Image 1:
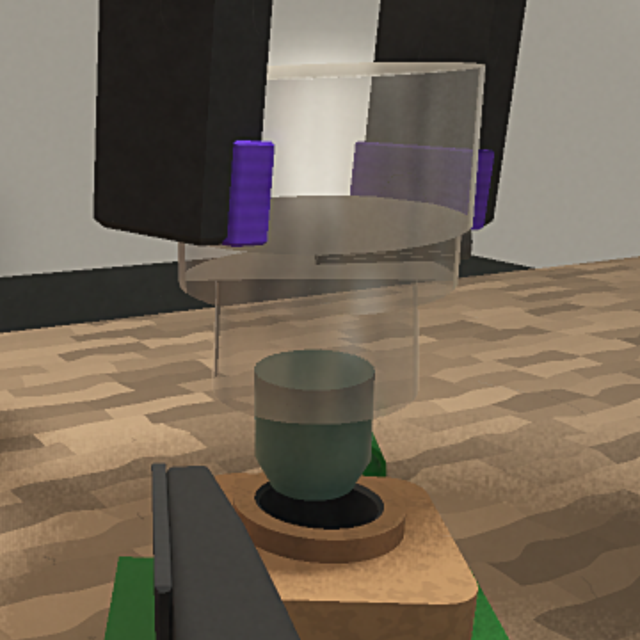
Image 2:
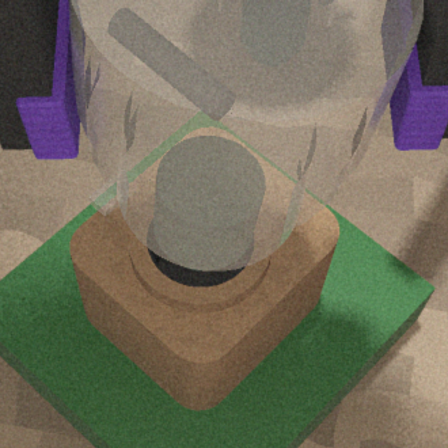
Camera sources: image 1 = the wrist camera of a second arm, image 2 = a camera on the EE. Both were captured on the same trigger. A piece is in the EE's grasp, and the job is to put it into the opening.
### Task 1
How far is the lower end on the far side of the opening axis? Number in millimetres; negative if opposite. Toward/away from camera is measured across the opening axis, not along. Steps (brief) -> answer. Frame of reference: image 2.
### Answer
Image 2: lower end at [200, 239], opening at [200, 239]
Image 1: lower end at [312, 480], opening at [318, 500]
Let g be the gap along the axis, d the offset away from image 2's camera, and s the offset to the right in image 2
s ≈ 0.0 mm
In image 2 it looks 0.0 mm out along the axis: 0.51 g + 0.86 d = 0.0
In image 1 it looks 3.6 mm out along the axis: 0.91 g - 0.26 d - 0.32 s = 3.6
Solving: g = 3.4 mm, d = -2.0 mm
Answer: -2.0
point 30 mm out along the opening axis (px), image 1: [330, 348]
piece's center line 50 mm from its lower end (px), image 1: [316, 219]
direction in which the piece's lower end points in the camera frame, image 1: [0.04, 0.93, 0.37]
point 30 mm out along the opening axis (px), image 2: [202, 160]
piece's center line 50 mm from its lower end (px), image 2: [227, 88]
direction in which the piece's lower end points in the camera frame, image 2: [-0.09, 0.40, 0.91]
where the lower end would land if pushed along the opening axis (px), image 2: [200, 246]
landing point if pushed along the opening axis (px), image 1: [310, 496]
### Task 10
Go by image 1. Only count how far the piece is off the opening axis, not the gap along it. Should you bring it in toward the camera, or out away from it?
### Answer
In toward the camera
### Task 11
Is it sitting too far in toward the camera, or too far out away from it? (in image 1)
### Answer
Too far out away from it
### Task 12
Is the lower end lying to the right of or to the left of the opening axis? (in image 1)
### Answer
left
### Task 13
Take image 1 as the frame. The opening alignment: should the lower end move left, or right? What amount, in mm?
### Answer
right, 1.5 mm
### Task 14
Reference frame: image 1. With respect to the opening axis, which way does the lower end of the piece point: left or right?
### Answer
right
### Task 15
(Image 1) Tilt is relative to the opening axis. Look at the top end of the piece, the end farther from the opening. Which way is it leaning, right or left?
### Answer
Left
